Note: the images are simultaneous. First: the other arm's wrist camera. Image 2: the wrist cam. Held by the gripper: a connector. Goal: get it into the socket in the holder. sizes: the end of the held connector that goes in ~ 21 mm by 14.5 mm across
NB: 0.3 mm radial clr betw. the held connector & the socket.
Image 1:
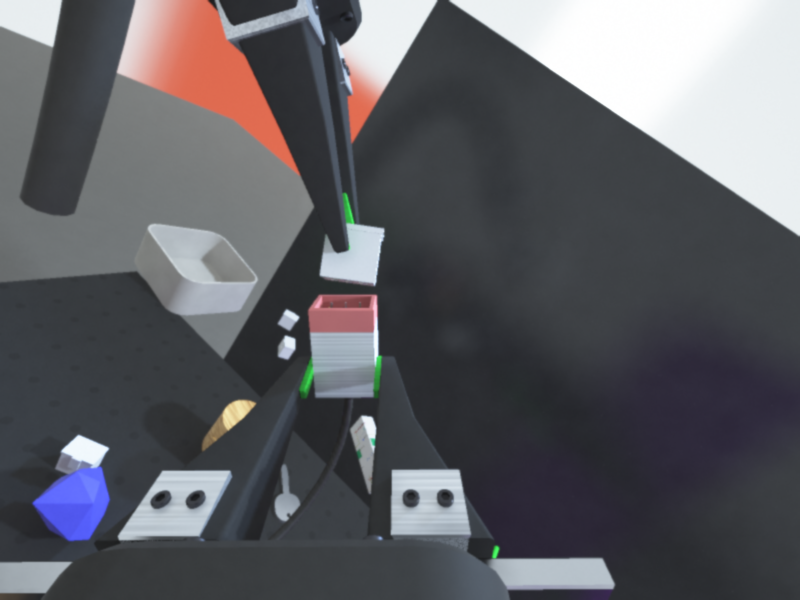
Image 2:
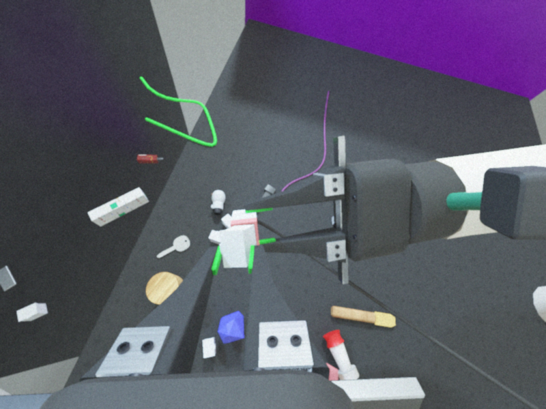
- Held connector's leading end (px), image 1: (348, 281)
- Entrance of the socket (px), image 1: (344, 301)
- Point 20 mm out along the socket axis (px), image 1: (342, 253)
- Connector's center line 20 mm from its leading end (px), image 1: (355, 232)
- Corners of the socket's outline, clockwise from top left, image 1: (321, 296), (371, 296), (369, 307), (314, 307)
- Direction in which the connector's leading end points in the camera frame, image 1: [-0.13, 0.99, -0.04]
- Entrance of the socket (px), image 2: (245, 239)
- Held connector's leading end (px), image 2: (246, 240)
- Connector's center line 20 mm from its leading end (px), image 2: (234, 248)
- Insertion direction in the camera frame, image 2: [-0.10, -0.21, 0.97]
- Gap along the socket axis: 8.8 mm
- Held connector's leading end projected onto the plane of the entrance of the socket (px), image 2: (246, 236)
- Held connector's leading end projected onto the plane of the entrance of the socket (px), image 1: (349, 302)
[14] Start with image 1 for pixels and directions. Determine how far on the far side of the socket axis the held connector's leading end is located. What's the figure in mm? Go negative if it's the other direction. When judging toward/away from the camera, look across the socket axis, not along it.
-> -1.1
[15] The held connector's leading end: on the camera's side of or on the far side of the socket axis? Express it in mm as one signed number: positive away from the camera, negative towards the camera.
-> -1.1
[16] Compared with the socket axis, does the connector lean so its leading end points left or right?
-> Left
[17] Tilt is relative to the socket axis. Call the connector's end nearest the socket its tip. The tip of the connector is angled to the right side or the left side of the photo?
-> It is angled to the left side.
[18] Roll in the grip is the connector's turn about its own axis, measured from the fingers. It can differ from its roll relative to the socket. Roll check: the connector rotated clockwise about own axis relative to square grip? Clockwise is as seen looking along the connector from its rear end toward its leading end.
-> No
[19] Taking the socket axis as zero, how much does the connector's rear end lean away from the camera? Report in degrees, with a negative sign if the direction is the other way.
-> 19
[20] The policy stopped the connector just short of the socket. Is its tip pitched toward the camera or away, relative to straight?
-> Its tip is pitched toward the camera.
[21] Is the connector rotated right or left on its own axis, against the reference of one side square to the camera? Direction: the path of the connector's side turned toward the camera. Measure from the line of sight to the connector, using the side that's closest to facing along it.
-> Left
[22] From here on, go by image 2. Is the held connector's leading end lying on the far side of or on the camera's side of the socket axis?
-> Camera's side
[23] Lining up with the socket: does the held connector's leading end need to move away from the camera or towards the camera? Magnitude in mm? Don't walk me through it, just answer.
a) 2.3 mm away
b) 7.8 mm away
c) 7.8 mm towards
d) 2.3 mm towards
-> a
